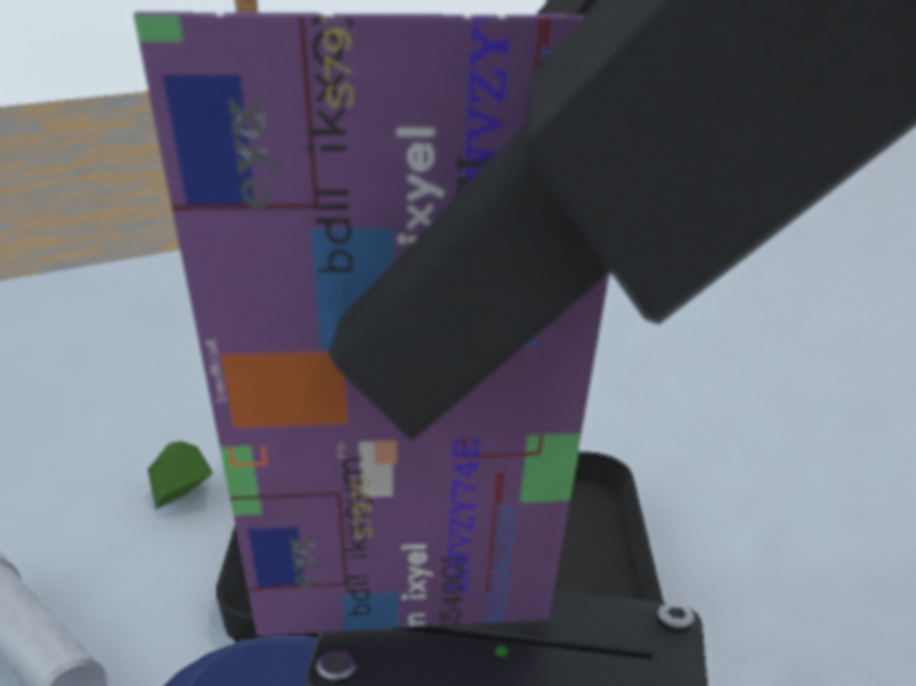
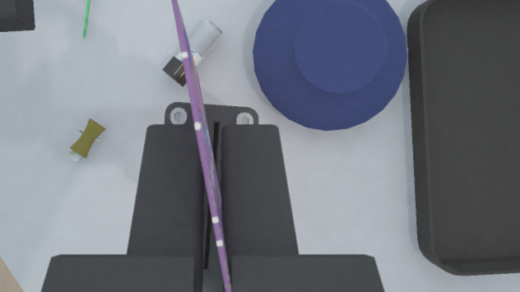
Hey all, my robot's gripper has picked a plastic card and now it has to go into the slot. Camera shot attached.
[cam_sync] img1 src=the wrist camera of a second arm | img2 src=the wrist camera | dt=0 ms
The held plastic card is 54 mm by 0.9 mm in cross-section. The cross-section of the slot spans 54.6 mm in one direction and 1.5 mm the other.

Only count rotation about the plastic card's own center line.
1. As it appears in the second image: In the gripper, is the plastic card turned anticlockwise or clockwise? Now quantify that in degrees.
10.5° anticlockwise
